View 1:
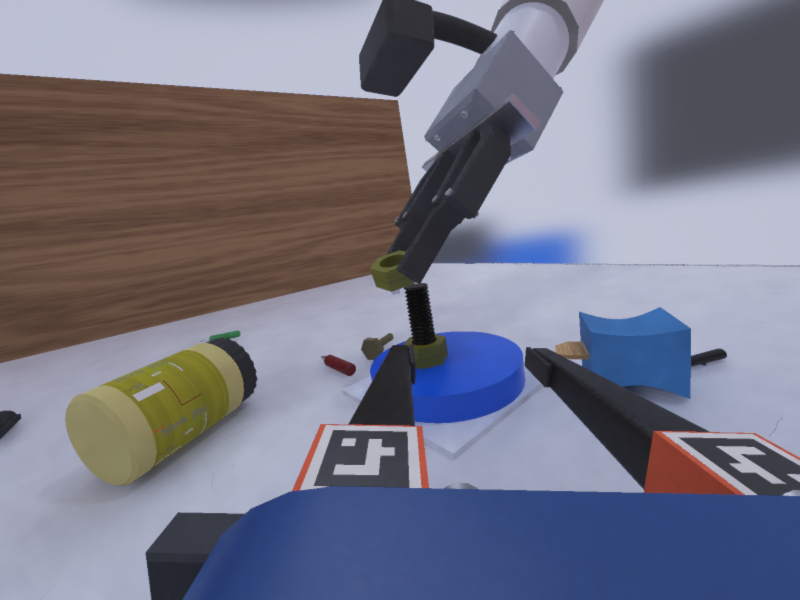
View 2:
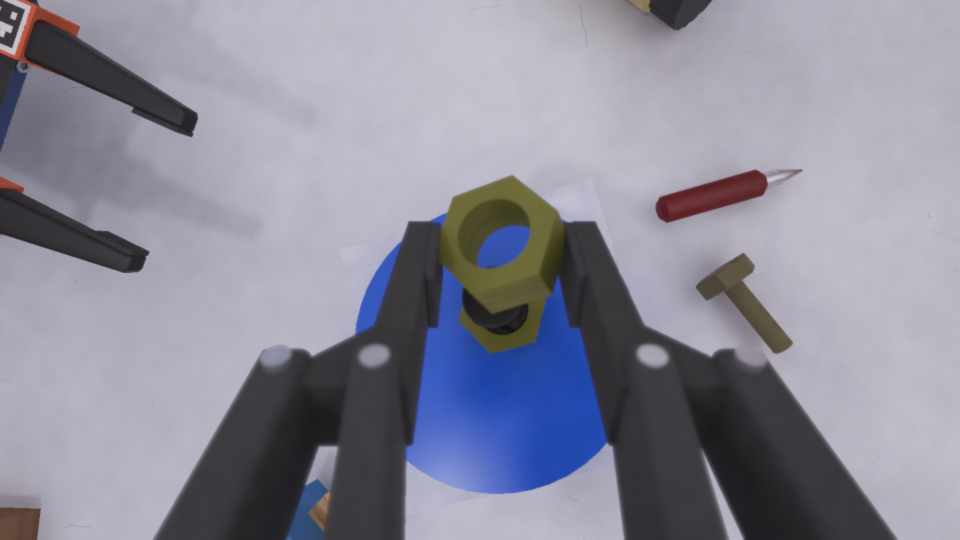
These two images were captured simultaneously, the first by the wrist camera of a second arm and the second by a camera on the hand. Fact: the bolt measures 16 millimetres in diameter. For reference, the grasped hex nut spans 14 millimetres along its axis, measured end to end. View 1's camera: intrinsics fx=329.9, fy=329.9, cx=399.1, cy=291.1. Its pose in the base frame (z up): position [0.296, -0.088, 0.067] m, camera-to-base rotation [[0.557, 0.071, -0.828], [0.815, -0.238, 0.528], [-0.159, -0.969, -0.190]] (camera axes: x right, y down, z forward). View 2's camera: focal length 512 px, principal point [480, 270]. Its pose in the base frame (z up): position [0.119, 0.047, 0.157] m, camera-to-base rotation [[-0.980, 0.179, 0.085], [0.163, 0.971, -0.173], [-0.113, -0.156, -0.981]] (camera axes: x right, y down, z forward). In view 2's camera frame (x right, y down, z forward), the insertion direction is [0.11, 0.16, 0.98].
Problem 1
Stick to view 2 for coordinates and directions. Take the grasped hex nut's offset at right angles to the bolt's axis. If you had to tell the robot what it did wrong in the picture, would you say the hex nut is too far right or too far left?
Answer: I'd say it's too far right.

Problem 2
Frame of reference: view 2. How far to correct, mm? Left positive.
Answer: 5.1 mm

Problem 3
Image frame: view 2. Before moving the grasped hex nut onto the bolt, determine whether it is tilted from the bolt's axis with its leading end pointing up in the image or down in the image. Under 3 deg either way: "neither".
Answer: Down

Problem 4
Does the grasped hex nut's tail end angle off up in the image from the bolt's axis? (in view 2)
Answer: Yes

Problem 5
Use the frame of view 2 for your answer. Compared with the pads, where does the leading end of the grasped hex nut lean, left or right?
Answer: Right

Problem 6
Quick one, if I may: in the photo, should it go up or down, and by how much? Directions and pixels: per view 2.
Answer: Down, 9.1 mm

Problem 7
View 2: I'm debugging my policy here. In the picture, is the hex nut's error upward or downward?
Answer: Upward

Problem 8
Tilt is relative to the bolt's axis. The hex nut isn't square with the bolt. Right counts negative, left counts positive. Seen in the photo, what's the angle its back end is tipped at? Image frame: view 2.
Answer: 13°

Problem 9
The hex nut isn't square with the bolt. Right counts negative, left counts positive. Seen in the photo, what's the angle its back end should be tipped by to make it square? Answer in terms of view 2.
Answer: -13°

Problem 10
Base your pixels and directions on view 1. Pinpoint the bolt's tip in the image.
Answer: [415, 285]

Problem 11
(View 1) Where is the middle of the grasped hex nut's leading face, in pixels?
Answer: [398, 279]

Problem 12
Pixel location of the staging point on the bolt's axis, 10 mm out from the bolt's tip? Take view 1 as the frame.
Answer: [413, 270]

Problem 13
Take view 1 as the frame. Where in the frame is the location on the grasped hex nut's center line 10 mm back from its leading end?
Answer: [394, 265]

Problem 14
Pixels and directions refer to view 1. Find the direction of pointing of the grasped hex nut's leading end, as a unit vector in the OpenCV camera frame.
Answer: [0.26, 0.84, 0.47]

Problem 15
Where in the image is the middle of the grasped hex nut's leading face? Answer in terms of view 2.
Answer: [510, 256]

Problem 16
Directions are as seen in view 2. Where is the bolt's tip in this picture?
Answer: [491, 296]

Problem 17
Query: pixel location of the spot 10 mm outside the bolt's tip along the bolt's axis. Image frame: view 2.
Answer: [487, 292]

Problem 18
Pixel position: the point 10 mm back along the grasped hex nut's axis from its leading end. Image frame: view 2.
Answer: [498, 239]

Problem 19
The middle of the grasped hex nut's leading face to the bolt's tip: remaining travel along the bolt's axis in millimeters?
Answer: 5.3 mm

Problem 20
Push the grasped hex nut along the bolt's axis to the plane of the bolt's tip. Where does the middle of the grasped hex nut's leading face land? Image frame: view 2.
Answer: [511, 260]

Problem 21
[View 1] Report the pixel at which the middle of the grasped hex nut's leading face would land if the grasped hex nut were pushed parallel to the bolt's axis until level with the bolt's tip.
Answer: [399, 287]
